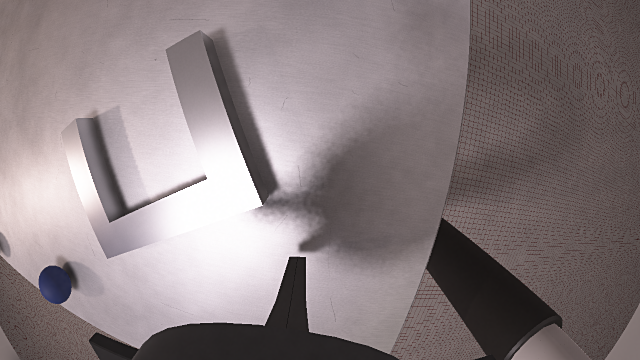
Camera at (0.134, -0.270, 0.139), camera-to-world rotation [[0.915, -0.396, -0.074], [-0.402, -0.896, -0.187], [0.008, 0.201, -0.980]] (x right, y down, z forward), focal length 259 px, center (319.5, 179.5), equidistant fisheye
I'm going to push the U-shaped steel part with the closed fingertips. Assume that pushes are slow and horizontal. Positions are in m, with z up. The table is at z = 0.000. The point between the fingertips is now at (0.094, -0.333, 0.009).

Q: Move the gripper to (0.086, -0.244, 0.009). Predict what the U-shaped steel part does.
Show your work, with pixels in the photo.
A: The push goes from (297, 260) to (215, 121).
In the photo, it goes mostly up.
The center of mass is at (148, 177).
The push's line passes right of the center of mass.
Pushing up, right of the center of mass, turns it counterclockwise.
Answer: It slides, and turns counterclockwise by about 25° (seen from above).
